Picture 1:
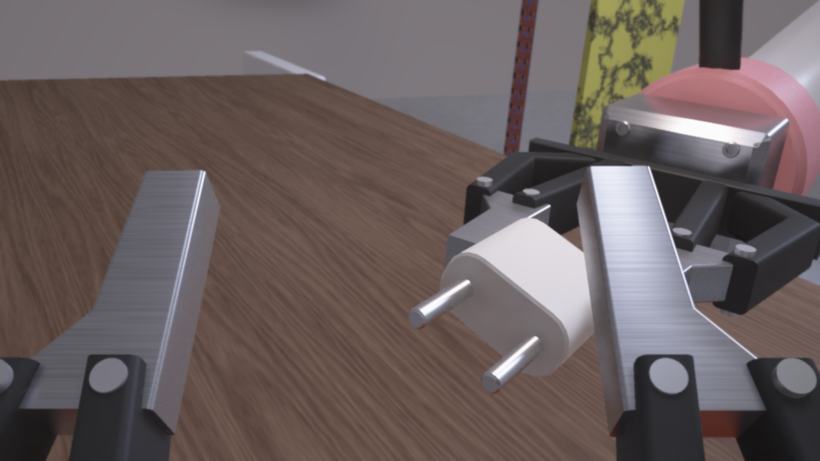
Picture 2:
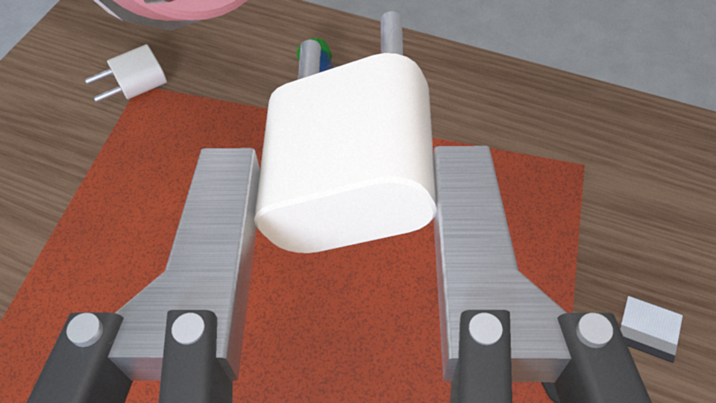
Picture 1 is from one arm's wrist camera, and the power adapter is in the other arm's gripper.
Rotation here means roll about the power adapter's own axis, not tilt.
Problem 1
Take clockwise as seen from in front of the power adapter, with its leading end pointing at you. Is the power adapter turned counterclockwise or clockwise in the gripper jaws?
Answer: Clockwise
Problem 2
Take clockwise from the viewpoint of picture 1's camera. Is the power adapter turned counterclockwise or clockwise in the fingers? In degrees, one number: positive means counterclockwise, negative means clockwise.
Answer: -22
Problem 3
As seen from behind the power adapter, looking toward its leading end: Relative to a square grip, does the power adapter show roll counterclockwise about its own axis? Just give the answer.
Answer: Yes
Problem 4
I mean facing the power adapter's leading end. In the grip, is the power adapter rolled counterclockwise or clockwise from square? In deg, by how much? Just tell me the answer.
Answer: 22° clockwise
